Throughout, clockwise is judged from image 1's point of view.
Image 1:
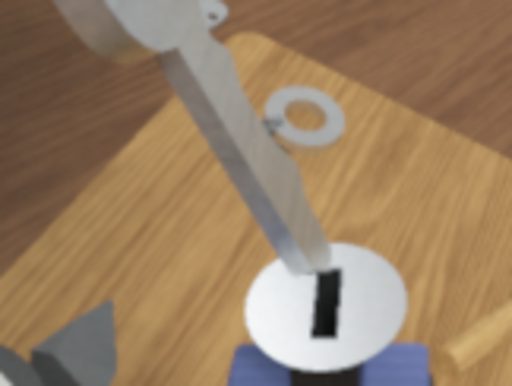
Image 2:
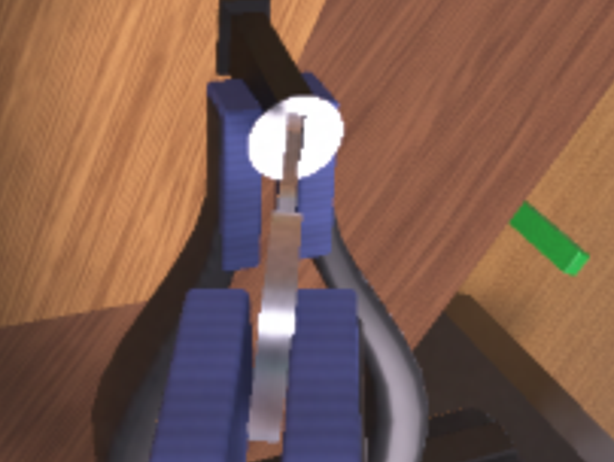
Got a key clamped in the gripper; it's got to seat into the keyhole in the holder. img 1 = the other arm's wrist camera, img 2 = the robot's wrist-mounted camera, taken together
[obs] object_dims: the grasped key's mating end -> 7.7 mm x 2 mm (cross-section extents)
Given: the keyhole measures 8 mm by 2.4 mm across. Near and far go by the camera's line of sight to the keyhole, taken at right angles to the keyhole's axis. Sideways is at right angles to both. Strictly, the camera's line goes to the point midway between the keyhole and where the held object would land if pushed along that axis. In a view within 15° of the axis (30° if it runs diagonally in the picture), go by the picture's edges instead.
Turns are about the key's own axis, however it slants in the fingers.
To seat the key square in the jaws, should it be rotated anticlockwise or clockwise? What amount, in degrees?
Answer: Anticlockwise, 7°
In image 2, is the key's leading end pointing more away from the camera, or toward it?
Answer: Away
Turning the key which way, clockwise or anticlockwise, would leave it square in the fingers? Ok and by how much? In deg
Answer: Anticlockwise, 7°
